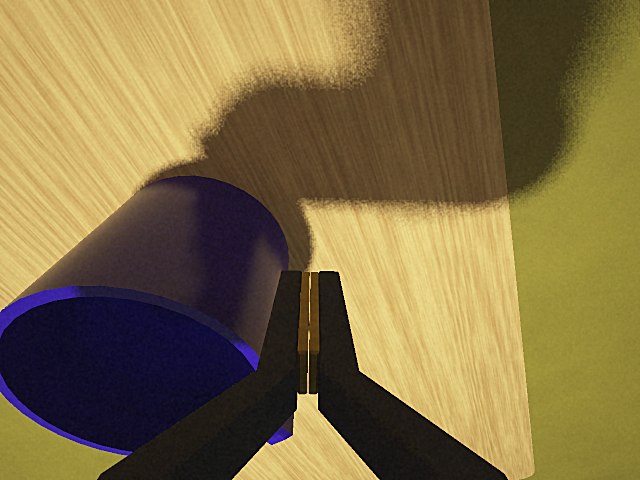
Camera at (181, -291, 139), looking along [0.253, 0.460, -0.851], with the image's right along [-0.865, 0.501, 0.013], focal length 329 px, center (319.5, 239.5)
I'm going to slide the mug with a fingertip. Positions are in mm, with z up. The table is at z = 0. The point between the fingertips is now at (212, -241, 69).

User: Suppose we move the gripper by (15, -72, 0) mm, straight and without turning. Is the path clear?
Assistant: Yes.

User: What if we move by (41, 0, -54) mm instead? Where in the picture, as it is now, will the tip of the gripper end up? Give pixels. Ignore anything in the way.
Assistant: (231, 247)

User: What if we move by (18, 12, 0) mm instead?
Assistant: (278, 339)

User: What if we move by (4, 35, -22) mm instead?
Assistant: (347, 317)

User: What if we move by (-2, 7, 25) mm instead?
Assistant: (334, 384)

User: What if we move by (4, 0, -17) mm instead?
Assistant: (300, 260)

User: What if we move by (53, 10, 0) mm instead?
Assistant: (187, 375)

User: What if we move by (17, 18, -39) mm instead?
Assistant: (298, 274)
